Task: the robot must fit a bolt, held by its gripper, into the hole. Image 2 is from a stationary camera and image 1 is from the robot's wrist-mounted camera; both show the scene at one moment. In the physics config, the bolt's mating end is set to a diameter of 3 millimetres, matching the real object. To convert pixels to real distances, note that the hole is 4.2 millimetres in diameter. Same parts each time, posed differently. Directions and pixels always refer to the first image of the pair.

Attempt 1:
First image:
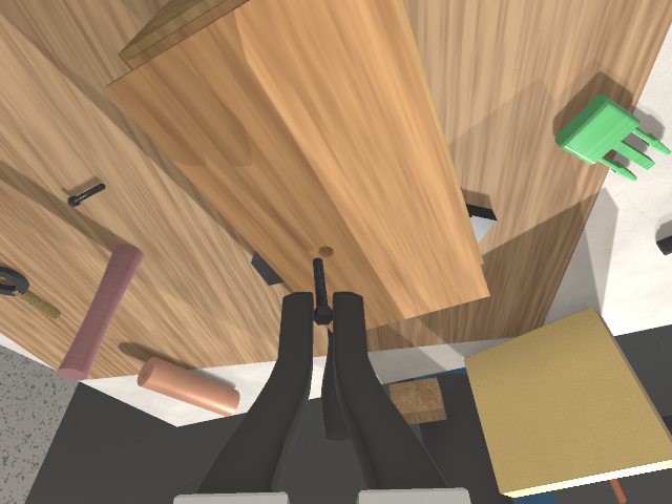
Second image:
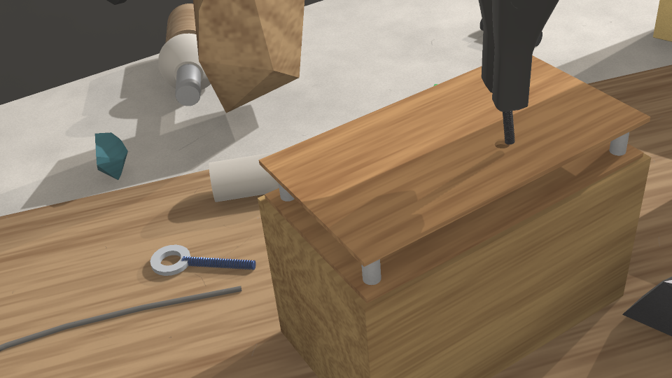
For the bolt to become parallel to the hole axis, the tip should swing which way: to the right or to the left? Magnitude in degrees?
Right, 4.4 degrees

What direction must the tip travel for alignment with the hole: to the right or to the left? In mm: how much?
Right, 2.3 mm

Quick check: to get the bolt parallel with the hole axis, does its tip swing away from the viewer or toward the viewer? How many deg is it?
Toward, 6.0 degrees

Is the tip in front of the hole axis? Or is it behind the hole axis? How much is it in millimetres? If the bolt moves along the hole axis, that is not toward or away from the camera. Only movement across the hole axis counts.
Behind, 1.7 mm

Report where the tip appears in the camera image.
[317, 261]

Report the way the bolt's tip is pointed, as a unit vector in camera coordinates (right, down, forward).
[-0.11, -0.65, 0.75]

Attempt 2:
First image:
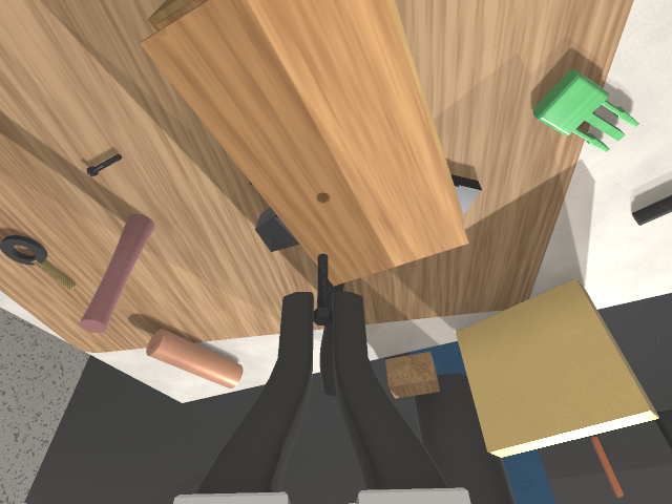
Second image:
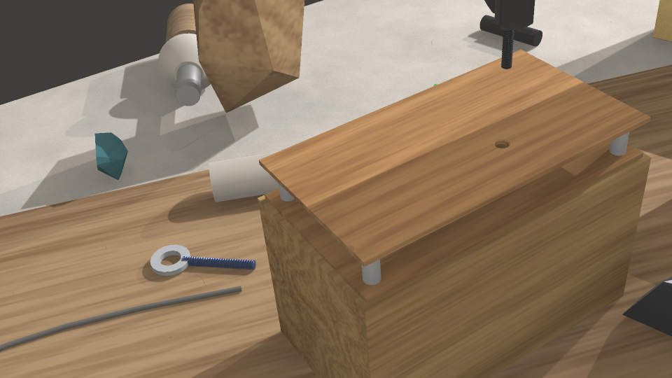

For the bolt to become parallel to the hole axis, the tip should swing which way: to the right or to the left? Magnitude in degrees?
0.0 degrees

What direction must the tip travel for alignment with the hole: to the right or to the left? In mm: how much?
0.0 mm

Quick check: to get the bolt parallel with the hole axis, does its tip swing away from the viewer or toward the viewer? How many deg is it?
0.0 degrees

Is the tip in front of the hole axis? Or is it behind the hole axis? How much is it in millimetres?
0.0 mm

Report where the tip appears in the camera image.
[322, 256]

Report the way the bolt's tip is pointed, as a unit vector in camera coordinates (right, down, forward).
[-0.03, -0.73, 0.68]

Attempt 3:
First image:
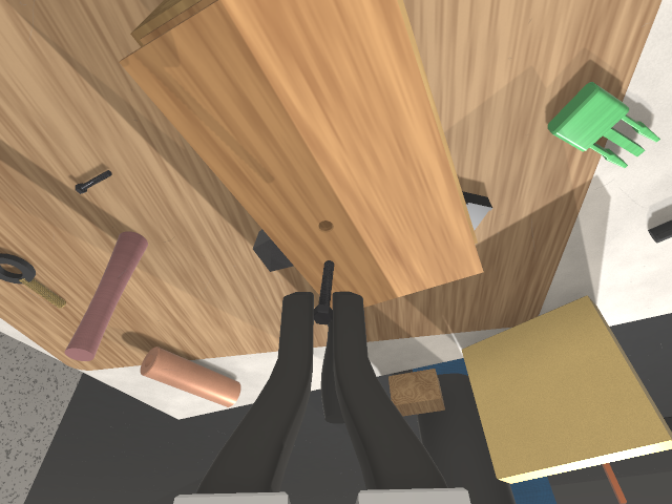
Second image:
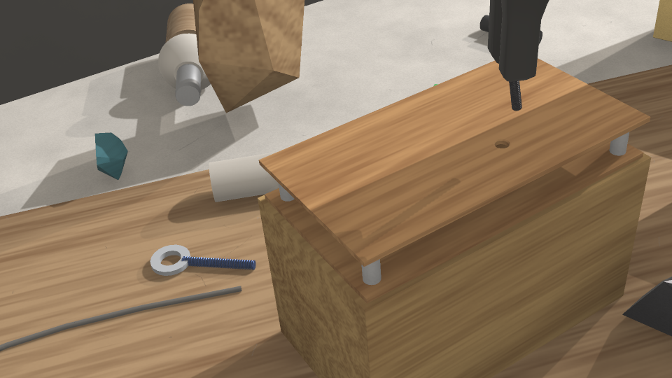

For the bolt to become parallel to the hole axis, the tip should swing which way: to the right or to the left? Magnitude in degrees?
Left, 5.2 degrees

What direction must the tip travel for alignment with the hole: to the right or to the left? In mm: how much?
Left, 1.0 mm

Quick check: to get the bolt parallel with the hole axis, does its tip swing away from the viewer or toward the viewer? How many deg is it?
Toward, 9.9 degrees

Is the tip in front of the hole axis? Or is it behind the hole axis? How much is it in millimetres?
Behind, 4.2 mm

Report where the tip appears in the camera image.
[329, 264]

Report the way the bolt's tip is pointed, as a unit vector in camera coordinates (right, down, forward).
[0.06, -0.59, 0.80]

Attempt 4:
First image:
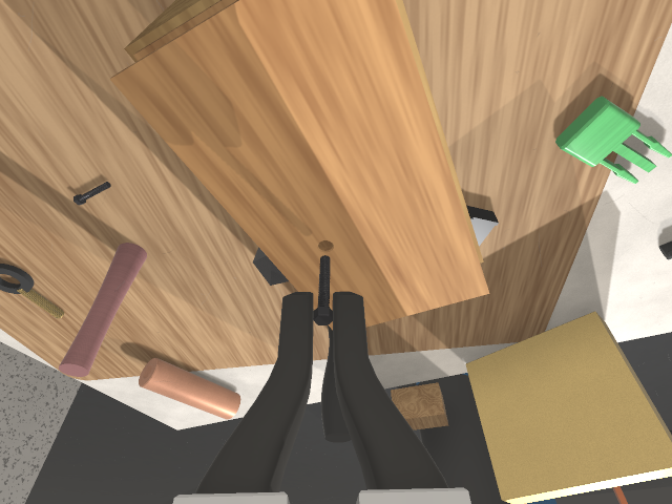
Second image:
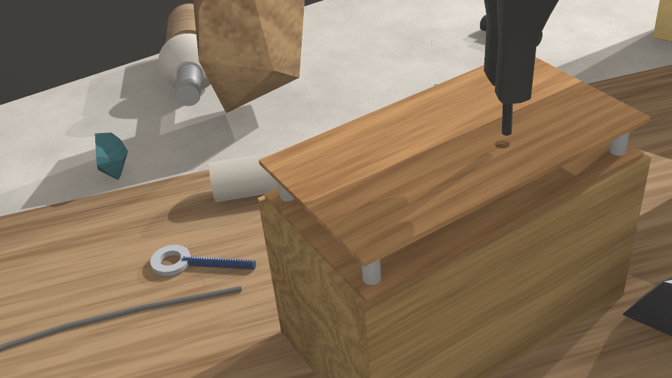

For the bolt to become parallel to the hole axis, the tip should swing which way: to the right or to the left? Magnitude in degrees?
Left, 1.0 degrees

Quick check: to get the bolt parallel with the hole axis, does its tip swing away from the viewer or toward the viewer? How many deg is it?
Toward, 1.6 degrees

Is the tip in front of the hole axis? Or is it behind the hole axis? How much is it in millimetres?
Behind, 1.3 mm

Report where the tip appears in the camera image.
[325, 258]

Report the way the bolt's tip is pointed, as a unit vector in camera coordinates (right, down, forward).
[0.00, -0.69, 0.72]
